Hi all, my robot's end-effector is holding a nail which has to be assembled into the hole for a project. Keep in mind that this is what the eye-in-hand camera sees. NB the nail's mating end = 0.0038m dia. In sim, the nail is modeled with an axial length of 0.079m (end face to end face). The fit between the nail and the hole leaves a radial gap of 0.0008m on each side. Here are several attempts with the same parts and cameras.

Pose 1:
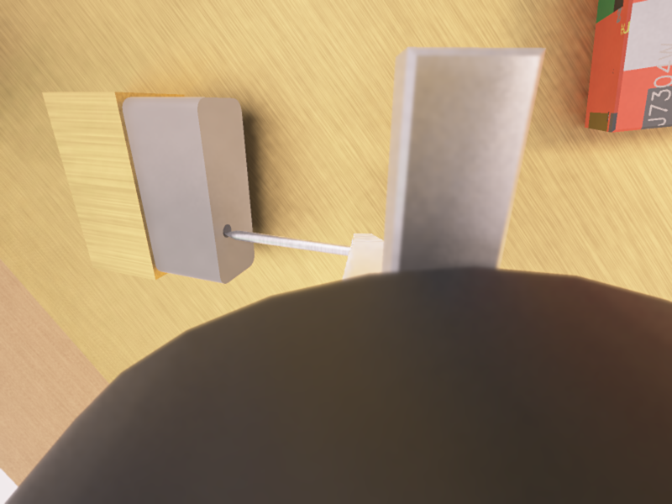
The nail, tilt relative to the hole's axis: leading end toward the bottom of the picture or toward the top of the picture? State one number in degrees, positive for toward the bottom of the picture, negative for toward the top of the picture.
0.0

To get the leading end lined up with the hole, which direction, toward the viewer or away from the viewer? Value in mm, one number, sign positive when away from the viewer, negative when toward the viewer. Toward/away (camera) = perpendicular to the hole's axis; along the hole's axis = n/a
2

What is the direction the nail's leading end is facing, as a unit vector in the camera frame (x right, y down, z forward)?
[-0.94, -0.13, 0.30]

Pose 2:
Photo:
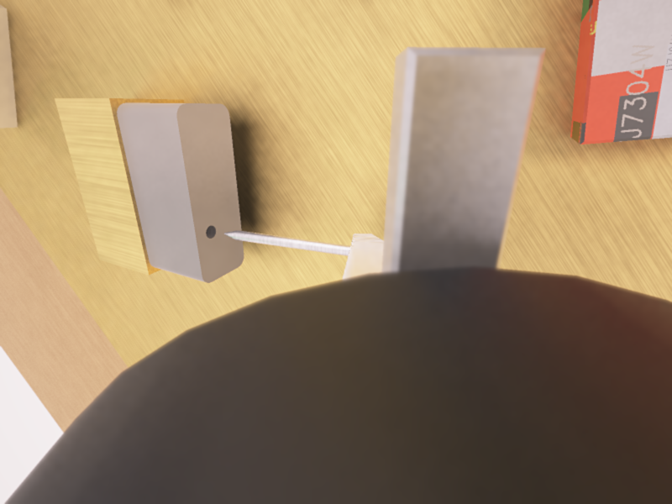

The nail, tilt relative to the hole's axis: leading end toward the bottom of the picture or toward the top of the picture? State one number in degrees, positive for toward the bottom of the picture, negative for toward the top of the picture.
3.4

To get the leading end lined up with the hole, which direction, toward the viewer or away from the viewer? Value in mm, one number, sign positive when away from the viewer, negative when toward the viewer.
2

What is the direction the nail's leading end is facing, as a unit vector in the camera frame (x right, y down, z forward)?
[-0.94, -0.13, 0.30]

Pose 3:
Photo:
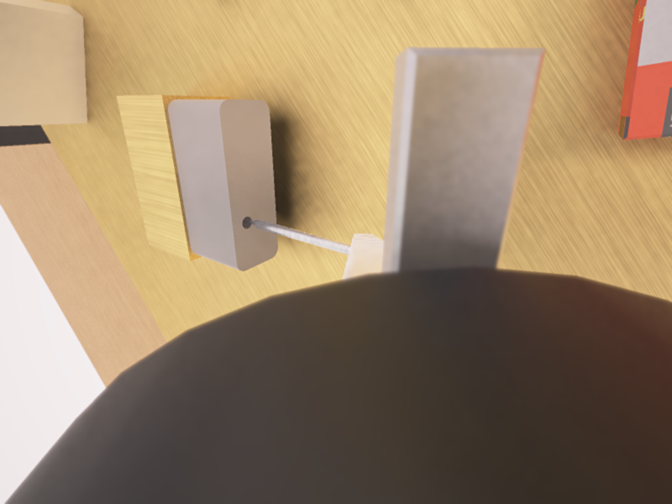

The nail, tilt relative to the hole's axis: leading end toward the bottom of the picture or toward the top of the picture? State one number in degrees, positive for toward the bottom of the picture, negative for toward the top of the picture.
-1.0

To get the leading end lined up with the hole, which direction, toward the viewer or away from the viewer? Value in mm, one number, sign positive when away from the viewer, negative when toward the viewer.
-1

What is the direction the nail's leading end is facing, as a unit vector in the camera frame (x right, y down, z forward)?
[-0.80, -0.24, 0.55]

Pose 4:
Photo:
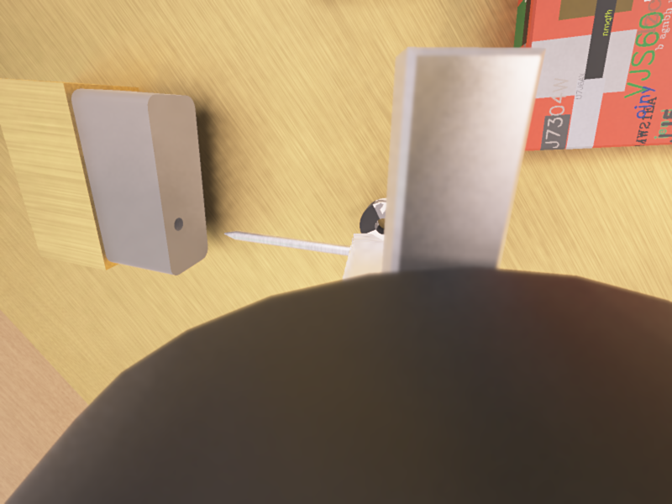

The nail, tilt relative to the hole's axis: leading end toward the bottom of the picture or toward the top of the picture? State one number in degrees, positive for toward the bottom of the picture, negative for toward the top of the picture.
1.5

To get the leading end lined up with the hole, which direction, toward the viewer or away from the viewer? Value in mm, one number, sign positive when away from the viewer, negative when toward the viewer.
1

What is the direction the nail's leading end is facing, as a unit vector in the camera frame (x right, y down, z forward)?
[-0.94, -0.13, 0.30]

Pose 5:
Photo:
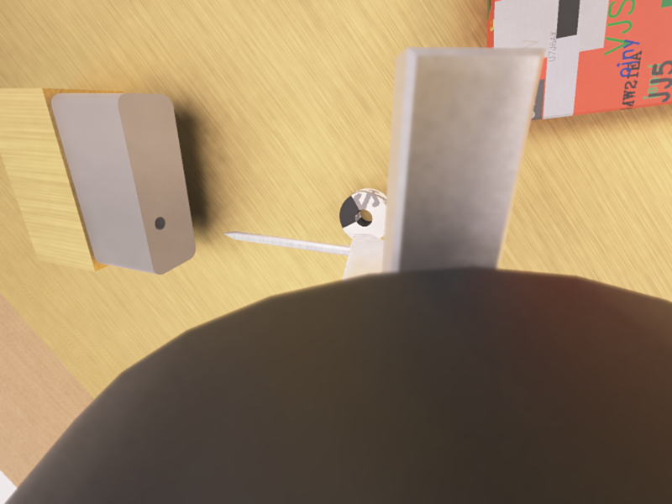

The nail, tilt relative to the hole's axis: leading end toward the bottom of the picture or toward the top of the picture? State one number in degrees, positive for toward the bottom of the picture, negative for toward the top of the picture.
0.0

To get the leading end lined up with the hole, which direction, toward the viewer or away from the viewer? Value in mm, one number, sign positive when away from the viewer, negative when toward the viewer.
-3

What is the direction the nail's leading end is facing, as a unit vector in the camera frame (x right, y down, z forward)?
[-0.94, -0.13, 0.30]

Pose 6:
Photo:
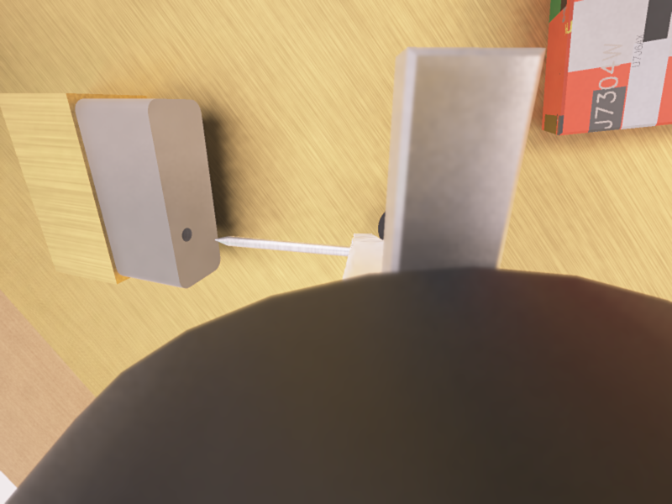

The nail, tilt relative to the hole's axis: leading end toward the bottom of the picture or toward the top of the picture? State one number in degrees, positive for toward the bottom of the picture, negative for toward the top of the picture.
3.1

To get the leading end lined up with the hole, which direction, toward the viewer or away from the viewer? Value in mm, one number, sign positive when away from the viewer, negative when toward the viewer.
1

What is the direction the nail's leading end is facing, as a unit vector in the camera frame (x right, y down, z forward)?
[-0.98, -0.09, 0.19]

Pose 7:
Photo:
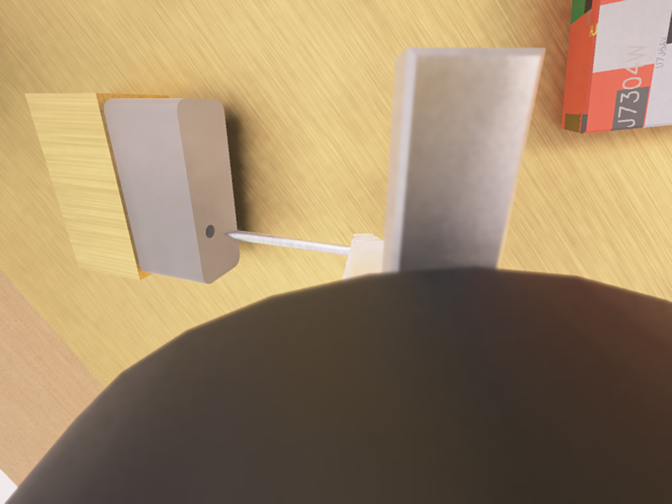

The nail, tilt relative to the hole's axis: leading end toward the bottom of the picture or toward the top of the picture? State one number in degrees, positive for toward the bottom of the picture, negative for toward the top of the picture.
0.0

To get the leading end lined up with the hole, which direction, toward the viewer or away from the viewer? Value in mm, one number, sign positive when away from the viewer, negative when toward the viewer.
0

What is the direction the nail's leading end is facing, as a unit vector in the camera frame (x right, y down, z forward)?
[-0.94, -0.13, 0.30]

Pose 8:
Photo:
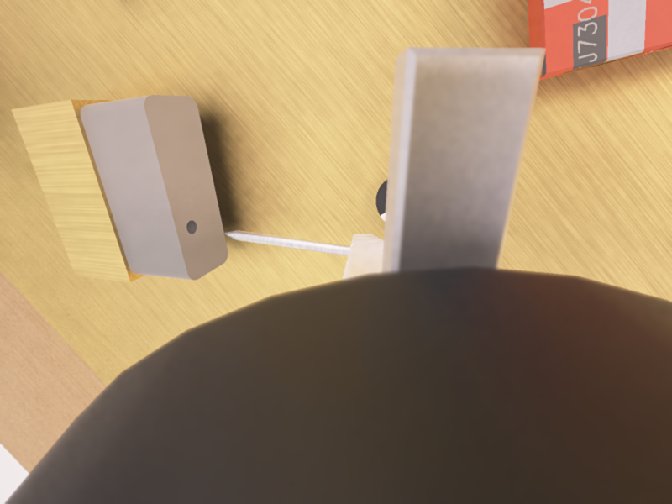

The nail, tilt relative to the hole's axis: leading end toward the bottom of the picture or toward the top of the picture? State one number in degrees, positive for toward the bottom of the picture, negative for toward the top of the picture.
-4.7

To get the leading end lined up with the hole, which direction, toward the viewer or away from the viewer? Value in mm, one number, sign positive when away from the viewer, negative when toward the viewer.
-2

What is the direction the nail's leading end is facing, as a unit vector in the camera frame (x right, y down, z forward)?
[-0.94, -0.13, 0.30]
